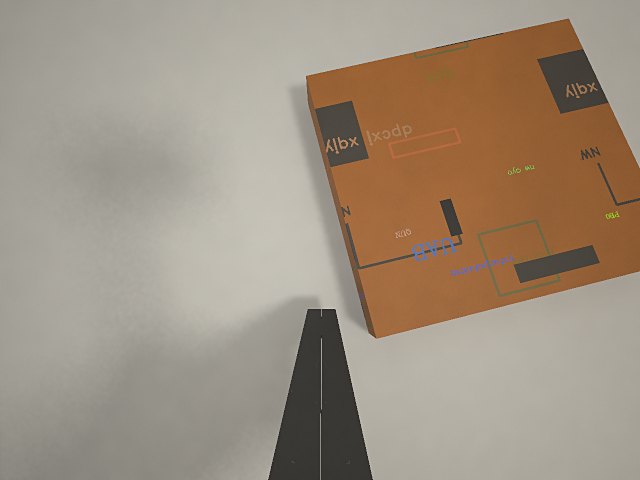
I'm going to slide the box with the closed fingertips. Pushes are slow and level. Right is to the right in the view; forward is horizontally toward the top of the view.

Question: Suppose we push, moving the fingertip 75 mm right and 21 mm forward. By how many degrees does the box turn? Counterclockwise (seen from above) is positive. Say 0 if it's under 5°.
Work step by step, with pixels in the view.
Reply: The push goes from (321, 315) to (454, 277).
In the view, it goes mostly right.
The center of mass is at (471, 171).
The push's line passes below the center of mass.
Pushing right, below the center of mass, turns it counterclockwise.
Answer: 19
